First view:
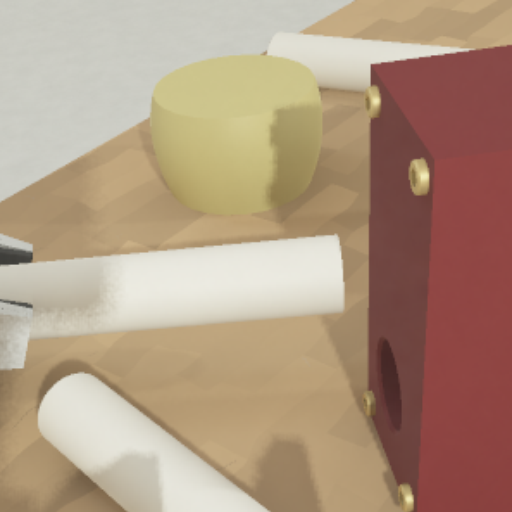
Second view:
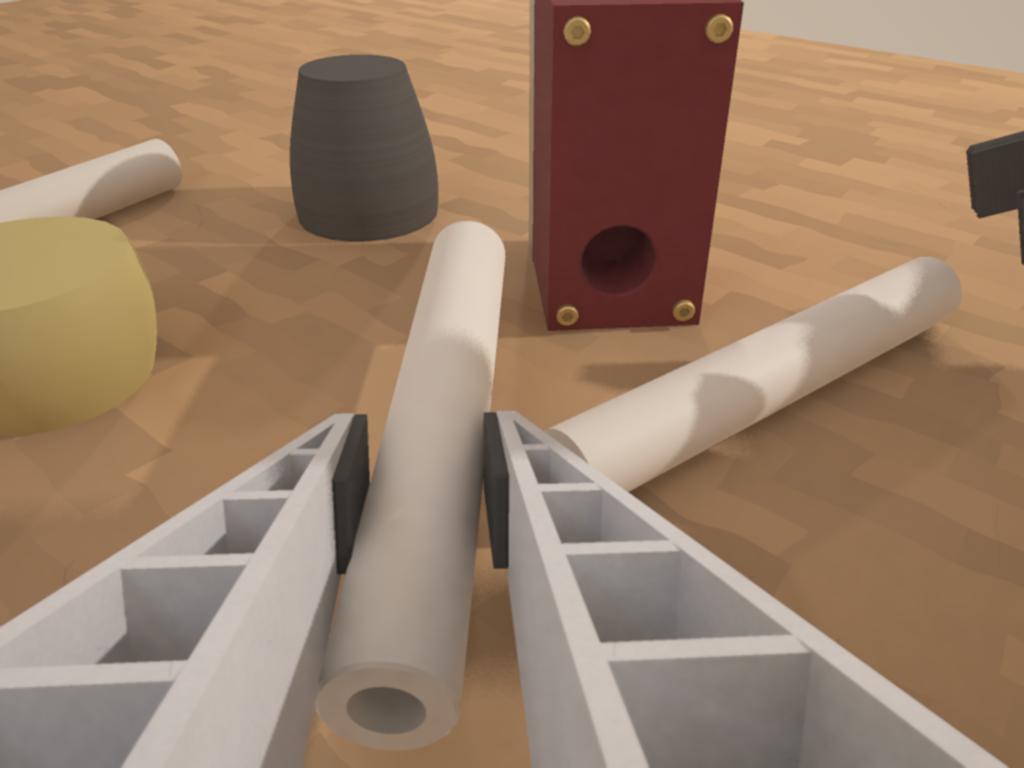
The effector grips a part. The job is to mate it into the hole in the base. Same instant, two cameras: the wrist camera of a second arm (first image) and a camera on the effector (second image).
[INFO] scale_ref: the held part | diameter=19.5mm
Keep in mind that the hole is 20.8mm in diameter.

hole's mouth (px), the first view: (388, 385)
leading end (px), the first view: (339, 273)
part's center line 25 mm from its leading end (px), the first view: (240, 282)
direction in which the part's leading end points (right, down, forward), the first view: [0.99, -0.08, -0.07]
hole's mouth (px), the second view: (618, 261)
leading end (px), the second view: (468, 254)
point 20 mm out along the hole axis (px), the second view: (632, 296)
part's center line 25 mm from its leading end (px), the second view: (460, 300)
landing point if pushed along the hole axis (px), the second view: (468, 251)
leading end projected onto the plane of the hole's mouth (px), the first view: (348, 272)

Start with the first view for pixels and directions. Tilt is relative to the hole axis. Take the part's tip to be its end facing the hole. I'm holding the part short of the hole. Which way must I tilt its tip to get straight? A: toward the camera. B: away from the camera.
B

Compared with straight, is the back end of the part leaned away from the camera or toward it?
Away from the camera

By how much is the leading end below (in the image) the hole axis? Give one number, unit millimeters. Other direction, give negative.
-28

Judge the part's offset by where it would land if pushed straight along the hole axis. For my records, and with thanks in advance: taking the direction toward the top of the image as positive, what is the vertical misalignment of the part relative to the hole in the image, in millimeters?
+28 mm

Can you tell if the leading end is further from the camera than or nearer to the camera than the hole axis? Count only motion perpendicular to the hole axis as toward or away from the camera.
further

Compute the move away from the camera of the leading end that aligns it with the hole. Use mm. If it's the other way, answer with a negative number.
-31

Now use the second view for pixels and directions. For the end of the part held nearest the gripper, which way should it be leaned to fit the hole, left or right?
right

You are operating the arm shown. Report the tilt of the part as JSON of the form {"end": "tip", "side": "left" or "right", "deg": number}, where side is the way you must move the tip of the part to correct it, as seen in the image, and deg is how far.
{"end": "tip", "side": "left", "deg": 6.0}
